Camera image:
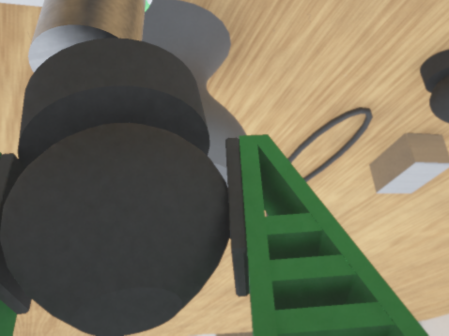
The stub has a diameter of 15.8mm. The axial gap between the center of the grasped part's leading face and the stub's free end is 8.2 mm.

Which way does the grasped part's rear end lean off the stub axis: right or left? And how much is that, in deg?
7.0 deg right
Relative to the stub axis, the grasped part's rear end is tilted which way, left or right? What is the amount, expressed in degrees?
7.0 deg right
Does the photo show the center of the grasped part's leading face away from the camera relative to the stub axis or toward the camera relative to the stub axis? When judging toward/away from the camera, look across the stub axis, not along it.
toward
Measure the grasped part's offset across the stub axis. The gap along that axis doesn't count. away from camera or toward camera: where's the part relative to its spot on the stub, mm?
toward camera, 1.8 mm
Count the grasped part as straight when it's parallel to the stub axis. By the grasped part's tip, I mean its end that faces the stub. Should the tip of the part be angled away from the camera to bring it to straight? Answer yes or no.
no
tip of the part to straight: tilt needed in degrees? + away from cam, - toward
-6.9°
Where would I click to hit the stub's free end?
(85, 65)
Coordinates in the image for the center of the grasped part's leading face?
(115, 104)
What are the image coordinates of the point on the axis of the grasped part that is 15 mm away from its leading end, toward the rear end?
(121, 191)
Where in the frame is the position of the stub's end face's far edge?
(80, 99)
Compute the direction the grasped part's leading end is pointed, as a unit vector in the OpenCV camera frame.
[-0.23, -0.70, 0.68]
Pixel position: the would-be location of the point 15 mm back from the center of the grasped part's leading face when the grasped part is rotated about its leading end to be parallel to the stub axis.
(103, 199)
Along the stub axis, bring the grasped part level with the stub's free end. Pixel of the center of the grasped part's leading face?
(121, 63)
